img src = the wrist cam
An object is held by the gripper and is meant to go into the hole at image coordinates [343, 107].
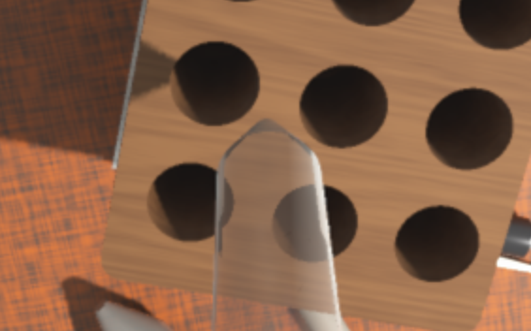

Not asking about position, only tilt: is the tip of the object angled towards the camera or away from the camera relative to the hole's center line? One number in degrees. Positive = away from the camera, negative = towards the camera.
-8
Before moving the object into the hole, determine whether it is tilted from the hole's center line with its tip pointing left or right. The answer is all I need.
Right
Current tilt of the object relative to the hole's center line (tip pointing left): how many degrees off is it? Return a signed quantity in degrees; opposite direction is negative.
-5
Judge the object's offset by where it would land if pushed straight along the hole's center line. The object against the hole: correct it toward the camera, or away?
away
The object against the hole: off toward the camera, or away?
toward the camera
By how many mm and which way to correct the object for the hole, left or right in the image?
17.6 mm right
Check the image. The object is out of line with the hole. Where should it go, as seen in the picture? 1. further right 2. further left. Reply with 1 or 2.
1
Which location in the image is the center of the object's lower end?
(266, 128)
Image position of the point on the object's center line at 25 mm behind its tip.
(269, 196)
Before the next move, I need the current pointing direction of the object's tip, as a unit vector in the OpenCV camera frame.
[0.01, -0.42, 0.91]
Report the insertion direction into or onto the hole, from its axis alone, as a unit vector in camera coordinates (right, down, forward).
[-0.03, -0.28, 0.96]
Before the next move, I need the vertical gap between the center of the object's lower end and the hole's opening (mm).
22.8
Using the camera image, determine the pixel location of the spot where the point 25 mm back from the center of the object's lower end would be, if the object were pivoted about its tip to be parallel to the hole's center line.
(275, 178)
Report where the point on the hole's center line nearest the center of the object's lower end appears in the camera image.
(358, 144)
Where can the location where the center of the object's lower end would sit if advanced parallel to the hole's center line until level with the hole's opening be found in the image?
(260, 92)
